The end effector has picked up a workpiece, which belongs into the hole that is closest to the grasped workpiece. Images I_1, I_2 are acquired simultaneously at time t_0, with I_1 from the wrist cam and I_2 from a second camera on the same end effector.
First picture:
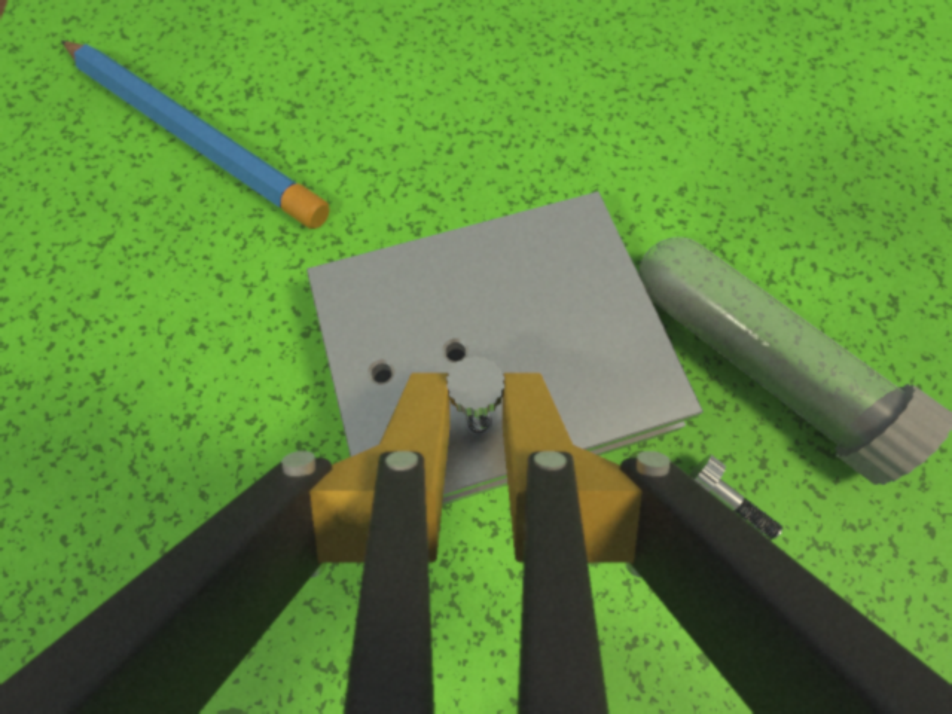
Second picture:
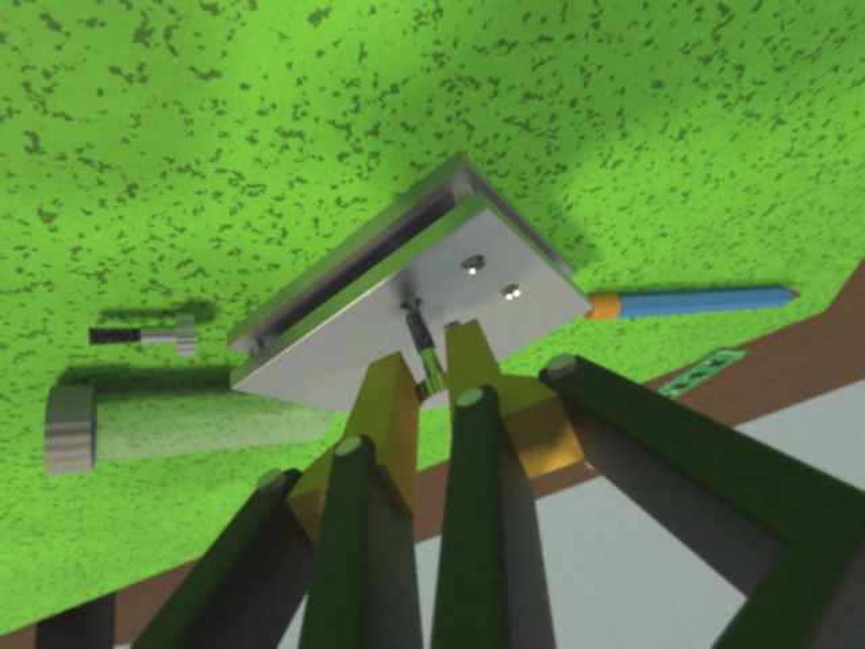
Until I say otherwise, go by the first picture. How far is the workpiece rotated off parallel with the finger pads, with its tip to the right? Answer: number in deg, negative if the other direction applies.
2
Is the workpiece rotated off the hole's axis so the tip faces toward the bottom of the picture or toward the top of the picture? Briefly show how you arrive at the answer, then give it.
Tip at (478, 421)
20 mm back along its center line: (476, 389)
If it were straight, that would be at (479, 396)
The difference has a component of 7.1 px toward the top of the picture
At about 4.52 px/mm, that's 7.1 / 4.52 = 1.6 mm
Its tail end leans asin(1.6 / 20) = 5° that way, so its tip points toward the bottom of the picture
Answer: down
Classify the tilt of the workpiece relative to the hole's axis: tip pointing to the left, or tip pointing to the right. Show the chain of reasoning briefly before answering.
Tip at (478, 421)
20 mm back along its center line: (476, 389)
If it were straight, that would be at (479, 396)
The difference has a component of 3.0 px to the left
At about 4.73 px/mm, that's 3.0 / 4.73 = 0.6 mm
Its tail end leans asin(0.6 / 20) = 2° that way, so its tip points to the right
Answer: right
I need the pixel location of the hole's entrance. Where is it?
(478, 421)
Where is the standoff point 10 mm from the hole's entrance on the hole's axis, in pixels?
(478, 410)
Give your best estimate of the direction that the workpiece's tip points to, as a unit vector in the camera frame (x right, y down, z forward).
[0.03, 0.44, 0.90]
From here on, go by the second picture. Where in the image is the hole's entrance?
(411, 306)
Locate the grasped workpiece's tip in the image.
(413, 313)
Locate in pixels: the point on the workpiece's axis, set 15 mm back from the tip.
(432, 365)
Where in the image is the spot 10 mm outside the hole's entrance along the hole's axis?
(421, 338)
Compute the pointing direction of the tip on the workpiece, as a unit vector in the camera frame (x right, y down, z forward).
[-0.32, -0.84, 0.43]
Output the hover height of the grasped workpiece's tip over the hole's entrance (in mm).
2.8
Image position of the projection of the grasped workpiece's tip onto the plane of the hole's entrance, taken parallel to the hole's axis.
(410, 304)
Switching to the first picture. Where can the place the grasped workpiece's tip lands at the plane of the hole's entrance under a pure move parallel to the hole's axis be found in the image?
(478, 424)
